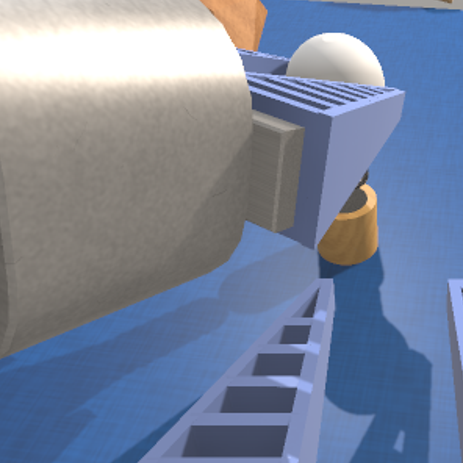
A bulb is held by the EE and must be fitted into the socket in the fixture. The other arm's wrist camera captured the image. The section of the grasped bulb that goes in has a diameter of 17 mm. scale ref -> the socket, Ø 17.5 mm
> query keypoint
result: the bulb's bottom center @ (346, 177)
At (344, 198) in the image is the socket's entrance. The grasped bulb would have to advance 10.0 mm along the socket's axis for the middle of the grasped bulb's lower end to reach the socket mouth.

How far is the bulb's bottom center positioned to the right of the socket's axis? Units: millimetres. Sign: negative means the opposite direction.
1.2
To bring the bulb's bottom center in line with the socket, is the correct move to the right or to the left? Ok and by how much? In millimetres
1.2 mm left
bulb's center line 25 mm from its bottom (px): (339, 117)
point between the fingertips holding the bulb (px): (351, 89)
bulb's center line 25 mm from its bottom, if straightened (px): (341, 115)
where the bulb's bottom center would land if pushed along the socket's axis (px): (347, 199)
